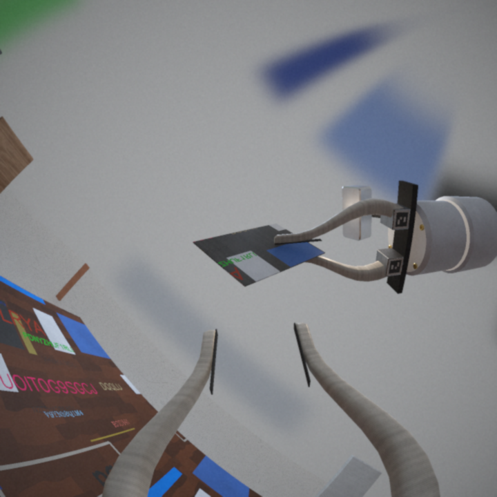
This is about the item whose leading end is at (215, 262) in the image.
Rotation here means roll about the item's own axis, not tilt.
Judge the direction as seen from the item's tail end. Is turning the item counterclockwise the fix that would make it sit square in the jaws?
No
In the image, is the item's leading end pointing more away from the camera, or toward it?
Toward
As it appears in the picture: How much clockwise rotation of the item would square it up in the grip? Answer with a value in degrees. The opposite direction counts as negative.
-15.0
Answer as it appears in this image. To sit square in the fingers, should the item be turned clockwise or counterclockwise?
Counterclockwise
